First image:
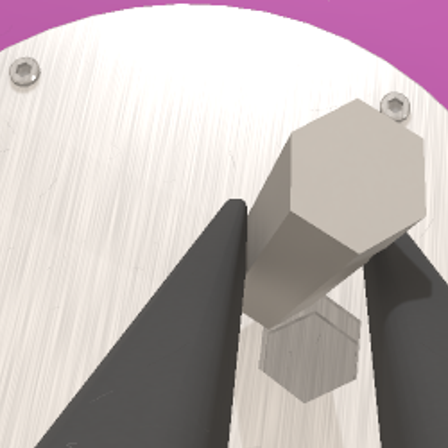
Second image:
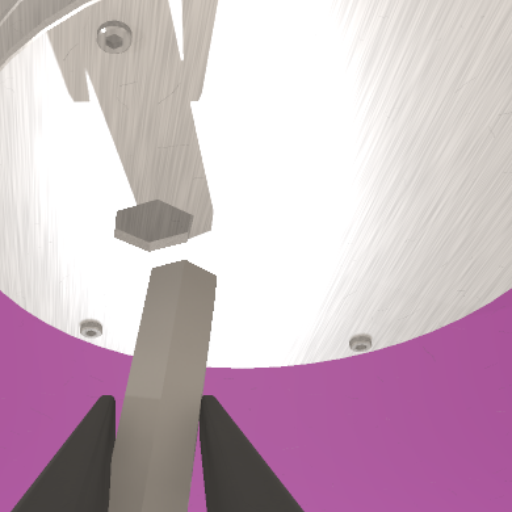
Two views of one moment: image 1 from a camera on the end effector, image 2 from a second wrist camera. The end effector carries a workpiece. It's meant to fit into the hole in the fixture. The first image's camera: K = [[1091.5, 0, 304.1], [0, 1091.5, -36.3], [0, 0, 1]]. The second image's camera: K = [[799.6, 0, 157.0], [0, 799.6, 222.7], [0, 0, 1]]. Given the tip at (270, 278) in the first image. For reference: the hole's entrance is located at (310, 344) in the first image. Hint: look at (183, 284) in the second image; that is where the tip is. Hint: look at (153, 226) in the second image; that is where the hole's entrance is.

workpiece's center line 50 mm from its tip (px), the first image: (315, 224)
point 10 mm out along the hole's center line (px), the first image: (310, 331)
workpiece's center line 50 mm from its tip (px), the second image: (149, 487)
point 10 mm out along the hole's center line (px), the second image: (152, 263)
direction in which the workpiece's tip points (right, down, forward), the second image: [0.15, -0.70, 0.70]
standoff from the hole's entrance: 10 mm
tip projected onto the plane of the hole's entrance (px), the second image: (182, 250)
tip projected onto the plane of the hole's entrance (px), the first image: (271, 292)
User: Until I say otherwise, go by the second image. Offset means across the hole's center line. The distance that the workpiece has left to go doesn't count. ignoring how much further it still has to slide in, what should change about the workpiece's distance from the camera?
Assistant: make it closer
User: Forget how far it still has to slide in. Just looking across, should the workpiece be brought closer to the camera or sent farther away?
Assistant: closer
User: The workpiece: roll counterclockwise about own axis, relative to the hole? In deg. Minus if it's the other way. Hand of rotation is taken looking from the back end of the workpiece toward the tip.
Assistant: 6.0
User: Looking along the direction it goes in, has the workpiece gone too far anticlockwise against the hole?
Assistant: Yes
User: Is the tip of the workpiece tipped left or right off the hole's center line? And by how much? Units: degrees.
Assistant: right, 8.5°
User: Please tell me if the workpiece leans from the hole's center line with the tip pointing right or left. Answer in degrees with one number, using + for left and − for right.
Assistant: -8.5
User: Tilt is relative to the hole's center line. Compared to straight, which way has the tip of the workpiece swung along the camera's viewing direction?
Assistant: Away from the camera
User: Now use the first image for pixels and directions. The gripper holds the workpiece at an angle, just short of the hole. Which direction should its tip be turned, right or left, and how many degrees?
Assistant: Right, 8.7 degrees
